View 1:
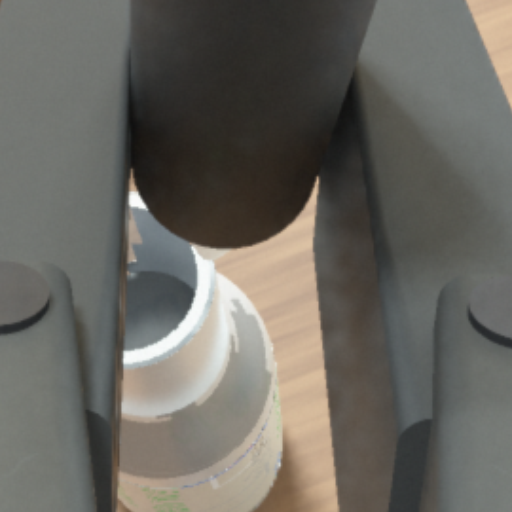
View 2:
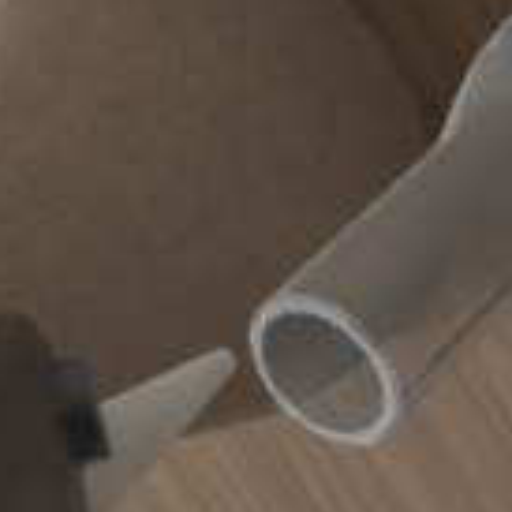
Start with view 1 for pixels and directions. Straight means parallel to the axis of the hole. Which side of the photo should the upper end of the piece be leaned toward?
The left.
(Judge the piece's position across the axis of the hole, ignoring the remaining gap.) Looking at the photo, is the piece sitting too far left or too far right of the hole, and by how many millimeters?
Too far right, 7 mm
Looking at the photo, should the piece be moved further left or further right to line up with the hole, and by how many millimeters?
Further left, 7 mm
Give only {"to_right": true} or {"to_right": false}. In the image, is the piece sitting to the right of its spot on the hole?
{"to_right": true}
